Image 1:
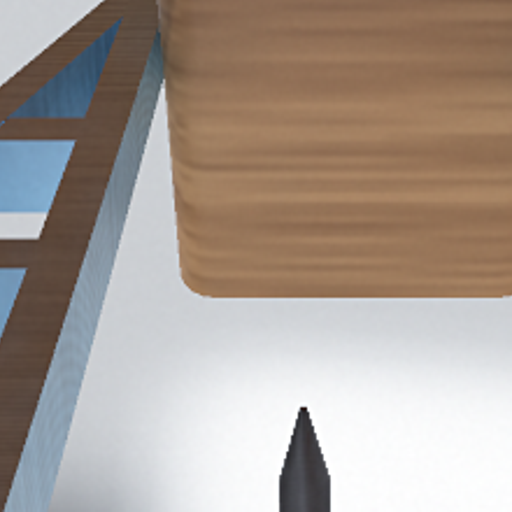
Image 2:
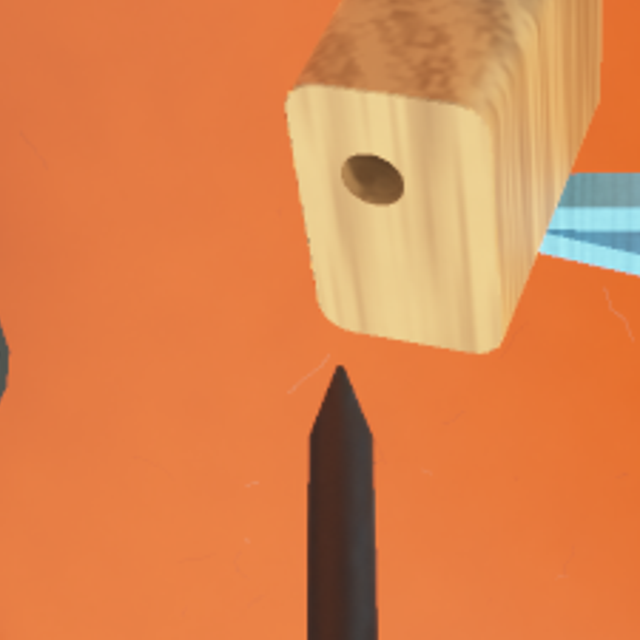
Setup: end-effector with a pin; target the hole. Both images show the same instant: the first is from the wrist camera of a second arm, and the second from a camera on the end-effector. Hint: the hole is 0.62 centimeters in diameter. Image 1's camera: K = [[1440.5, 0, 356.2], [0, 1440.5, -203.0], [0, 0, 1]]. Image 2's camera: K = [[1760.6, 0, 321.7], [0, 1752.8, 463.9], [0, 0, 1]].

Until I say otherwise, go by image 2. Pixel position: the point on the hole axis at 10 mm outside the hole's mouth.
(336, 252)
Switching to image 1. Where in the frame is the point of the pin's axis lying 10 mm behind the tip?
(305, 498)
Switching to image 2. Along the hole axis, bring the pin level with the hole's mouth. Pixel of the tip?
(424, 189)
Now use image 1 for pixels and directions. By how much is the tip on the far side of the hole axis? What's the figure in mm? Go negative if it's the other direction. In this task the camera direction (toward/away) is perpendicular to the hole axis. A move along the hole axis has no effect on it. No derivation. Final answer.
-5.1
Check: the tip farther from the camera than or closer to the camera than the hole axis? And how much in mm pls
5.1 mm closer
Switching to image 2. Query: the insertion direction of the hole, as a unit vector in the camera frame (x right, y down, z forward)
[0.34, -0.75, 0.57]
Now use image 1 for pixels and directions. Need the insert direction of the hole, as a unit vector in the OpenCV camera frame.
[0.00, -0.87, -0.49]
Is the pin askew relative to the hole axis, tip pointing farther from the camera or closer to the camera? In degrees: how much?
20.1° farther
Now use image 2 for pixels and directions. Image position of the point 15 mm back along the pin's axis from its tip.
(341, 508)
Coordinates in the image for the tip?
(340, 368)
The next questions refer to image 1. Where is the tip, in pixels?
(303, 407)
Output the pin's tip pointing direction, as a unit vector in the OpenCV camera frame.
[-0.01, -0.99, -0.16]
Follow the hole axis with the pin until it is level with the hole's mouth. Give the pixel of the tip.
(298, 241)
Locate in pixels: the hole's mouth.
(298, 201)
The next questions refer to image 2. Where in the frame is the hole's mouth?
(372, 179)
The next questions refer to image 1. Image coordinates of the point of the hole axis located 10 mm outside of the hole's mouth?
(300, 276)
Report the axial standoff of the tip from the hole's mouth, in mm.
23.1
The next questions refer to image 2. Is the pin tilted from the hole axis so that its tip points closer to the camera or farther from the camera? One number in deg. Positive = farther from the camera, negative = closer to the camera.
7.9
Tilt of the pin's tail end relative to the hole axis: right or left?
right
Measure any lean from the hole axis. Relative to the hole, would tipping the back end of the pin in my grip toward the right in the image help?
No
